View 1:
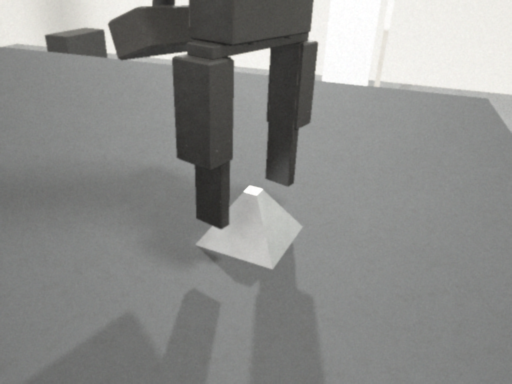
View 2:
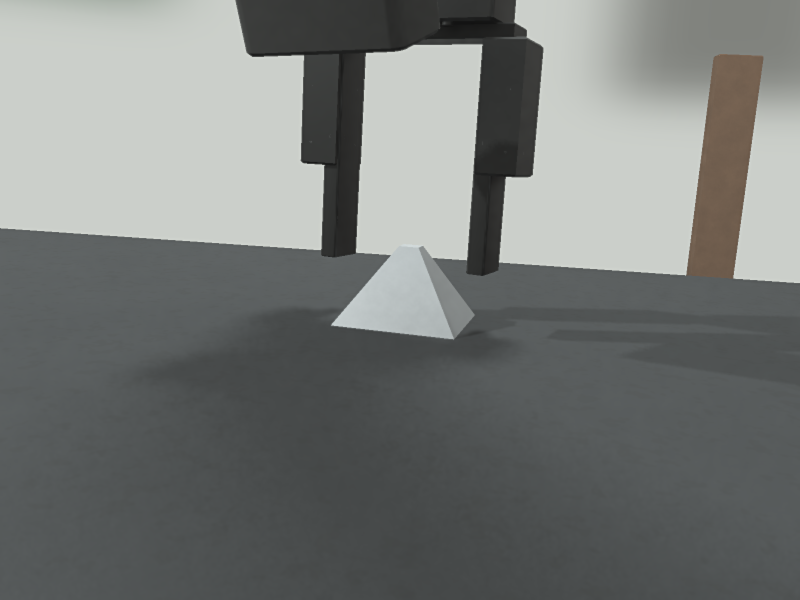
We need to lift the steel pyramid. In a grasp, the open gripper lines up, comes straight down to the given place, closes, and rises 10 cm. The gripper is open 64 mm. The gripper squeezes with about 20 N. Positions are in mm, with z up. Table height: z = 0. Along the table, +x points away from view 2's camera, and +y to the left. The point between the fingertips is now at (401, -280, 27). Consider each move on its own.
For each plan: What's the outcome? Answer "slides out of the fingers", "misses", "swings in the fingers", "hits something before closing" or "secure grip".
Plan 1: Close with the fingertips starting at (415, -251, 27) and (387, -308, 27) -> slides out of the fingers
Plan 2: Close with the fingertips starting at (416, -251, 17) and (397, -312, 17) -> slides out of the fingers
